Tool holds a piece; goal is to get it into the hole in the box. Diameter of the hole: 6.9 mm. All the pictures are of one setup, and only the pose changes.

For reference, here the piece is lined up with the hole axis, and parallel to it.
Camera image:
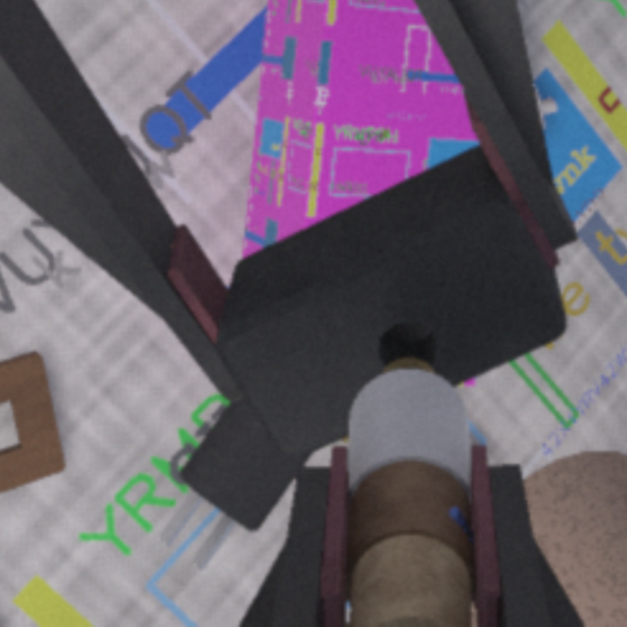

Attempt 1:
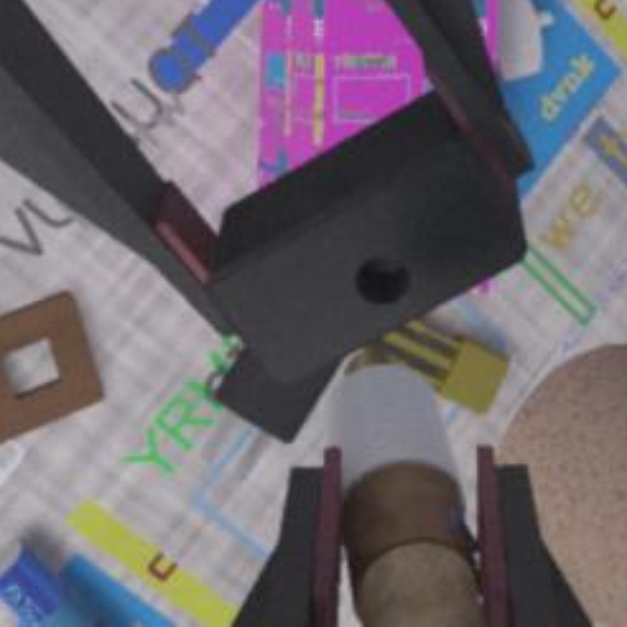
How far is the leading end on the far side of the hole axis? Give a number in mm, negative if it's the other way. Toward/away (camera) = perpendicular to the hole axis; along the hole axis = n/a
-1.2

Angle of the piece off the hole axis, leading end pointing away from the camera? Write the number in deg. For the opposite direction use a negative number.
0.6

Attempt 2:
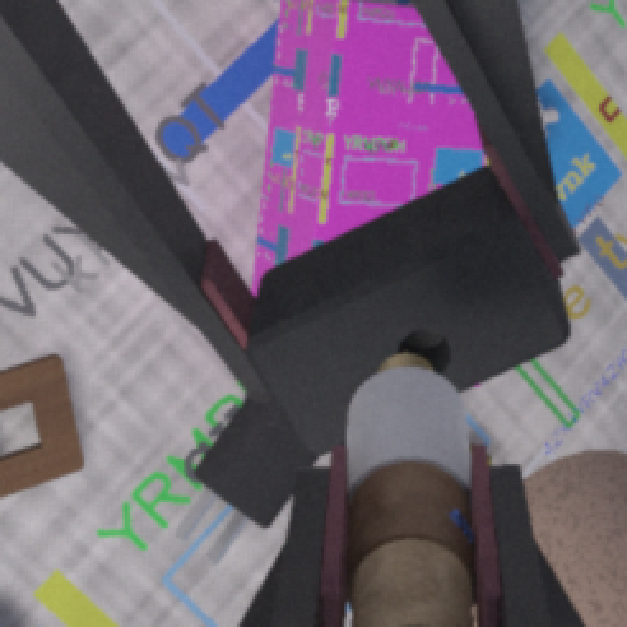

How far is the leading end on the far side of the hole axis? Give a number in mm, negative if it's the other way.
-8.0

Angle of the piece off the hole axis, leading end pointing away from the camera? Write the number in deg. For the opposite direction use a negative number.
-1.6

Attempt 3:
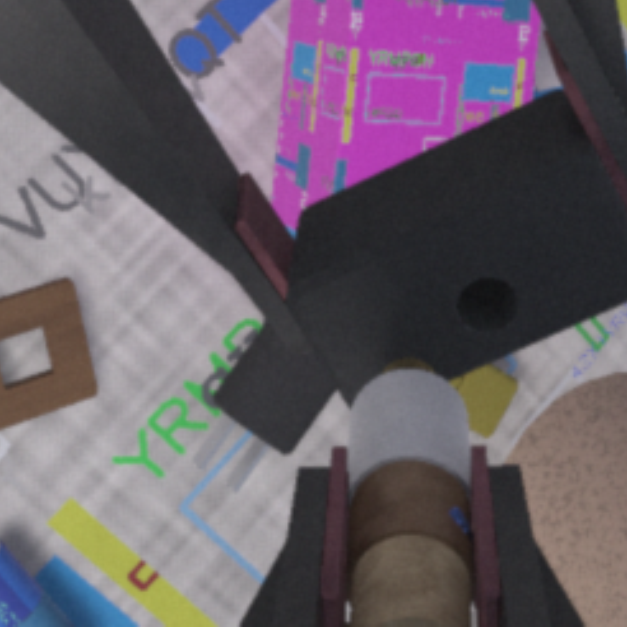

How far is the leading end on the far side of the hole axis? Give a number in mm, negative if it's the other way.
7.5

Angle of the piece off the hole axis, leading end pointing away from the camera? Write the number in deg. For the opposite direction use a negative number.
3.6

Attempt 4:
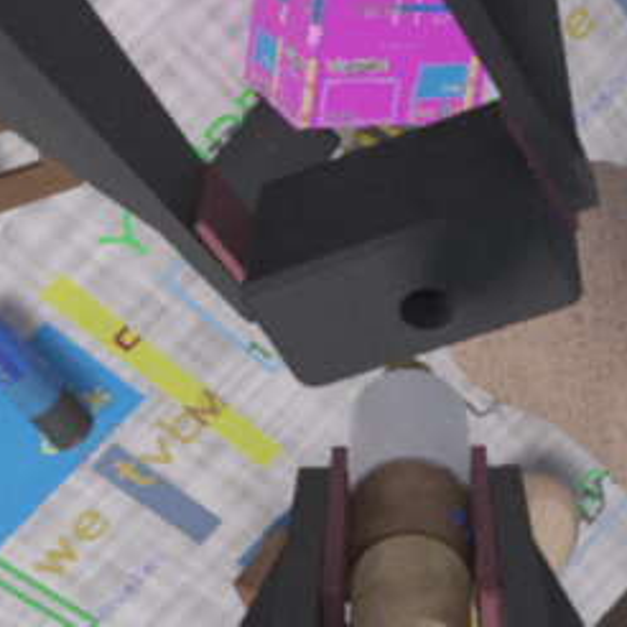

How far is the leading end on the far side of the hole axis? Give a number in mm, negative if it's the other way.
-2.5

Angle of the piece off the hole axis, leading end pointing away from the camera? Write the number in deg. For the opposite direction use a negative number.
16.7

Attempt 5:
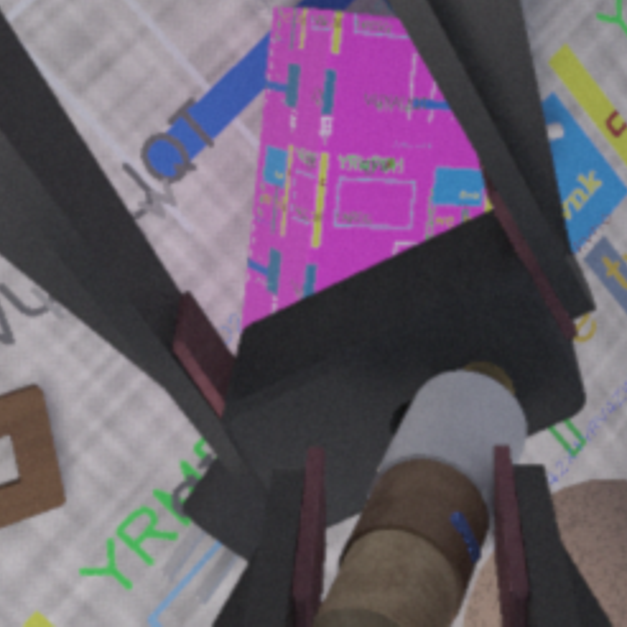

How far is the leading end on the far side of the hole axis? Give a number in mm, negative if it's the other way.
-5.0

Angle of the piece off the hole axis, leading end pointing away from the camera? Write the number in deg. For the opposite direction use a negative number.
1.3

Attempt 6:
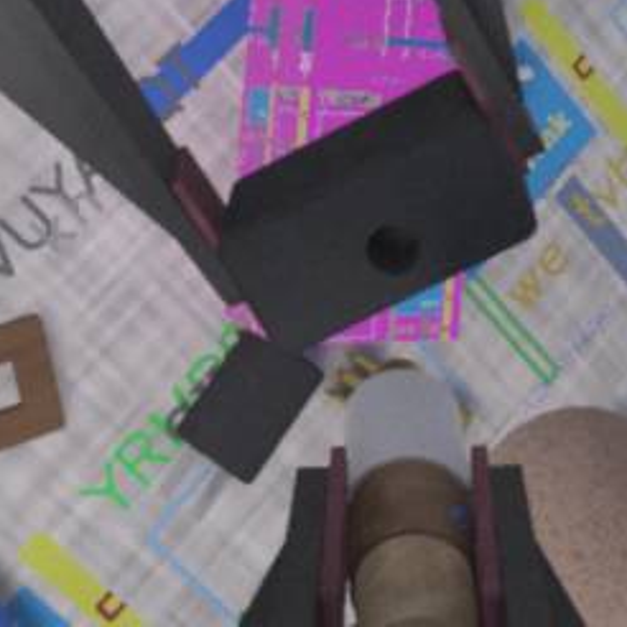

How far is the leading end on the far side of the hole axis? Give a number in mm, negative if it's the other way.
4.4

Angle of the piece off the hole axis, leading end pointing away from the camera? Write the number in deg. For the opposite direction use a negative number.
0.0

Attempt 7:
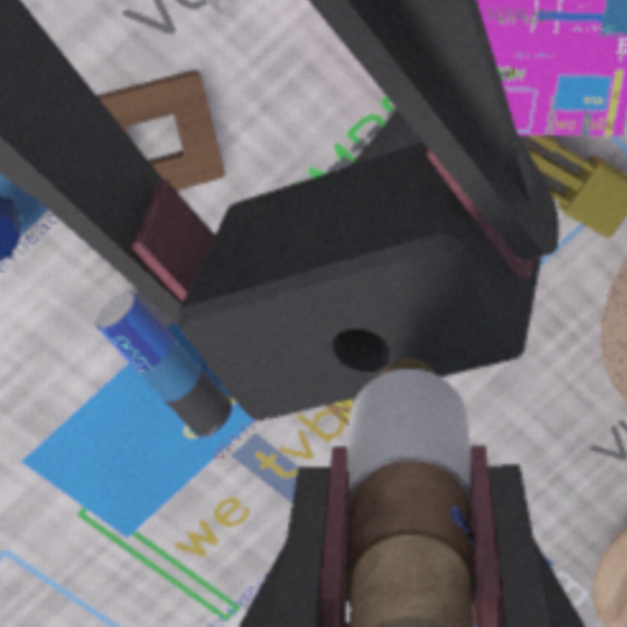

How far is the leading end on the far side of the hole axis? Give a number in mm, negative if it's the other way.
-1.3

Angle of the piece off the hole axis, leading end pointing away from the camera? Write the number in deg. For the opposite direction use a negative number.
19.7
